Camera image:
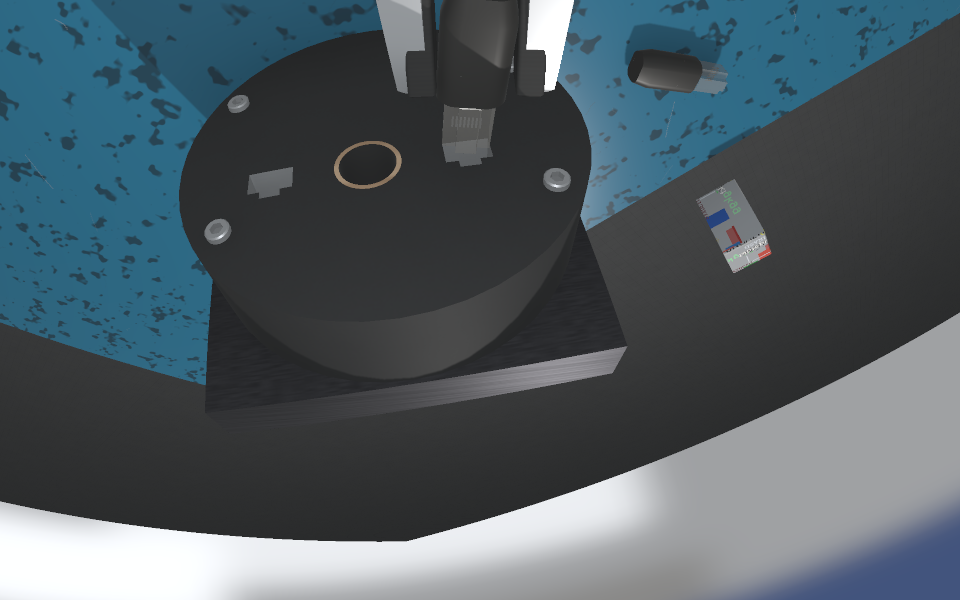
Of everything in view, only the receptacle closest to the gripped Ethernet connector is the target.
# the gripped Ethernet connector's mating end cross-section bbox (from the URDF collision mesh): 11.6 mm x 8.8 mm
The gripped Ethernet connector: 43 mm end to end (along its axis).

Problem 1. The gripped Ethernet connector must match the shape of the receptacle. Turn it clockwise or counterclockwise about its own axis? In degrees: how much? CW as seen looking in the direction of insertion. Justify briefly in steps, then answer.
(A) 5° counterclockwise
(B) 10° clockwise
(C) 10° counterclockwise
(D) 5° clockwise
Across its tip, its midline runs from (442, 136) to (488, 139)
Matched to the receptacle, that would run from (442, 139) to (488, 136)
So it's rolled about 10° clockwise
Answer: C
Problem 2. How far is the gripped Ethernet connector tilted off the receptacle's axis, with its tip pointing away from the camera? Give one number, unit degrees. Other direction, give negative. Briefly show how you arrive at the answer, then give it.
Tip at (465, 137)
30 mm back along its center line: (476, 40)
If it were straight, that would be at (465, 35)
The difference has a component of 4.7 px closer to the camera
At about 2.4 px/mm, that's 4.7 / 2.4 = 2.0 mm
Its tail end leans asin(2.0 / 30) = 4° that way, so its tip points farther from the camera
Answer: +4
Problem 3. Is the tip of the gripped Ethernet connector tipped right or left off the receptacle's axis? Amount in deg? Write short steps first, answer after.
Tip at (465, 137)
30 mm back along its center line: (476, 40)
If it were straight, that would be at (465, 35)
The difference has a component of 11.3 px right
At about 4.78 px/mm, that's 11.3 / 4.78 = 2.4 mm
Its tail end leans asin(2.4 / 30) = 5° that way, so its tip points left
Answer: Left, 5°
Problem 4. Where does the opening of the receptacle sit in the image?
(467, 150)
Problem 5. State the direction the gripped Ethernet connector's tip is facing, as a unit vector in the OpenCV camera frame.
[-0.10, 0.47, 0.88]
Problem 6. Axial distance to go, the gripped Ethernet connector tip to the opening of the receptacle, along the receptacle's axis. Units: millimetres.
5.1 mm
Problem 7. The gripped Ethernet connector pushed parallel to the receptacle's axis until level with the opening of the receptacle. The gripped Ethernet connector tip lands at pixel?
(465, 152)
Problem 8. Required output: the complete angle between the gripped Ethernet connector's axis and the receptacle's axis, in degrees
6°
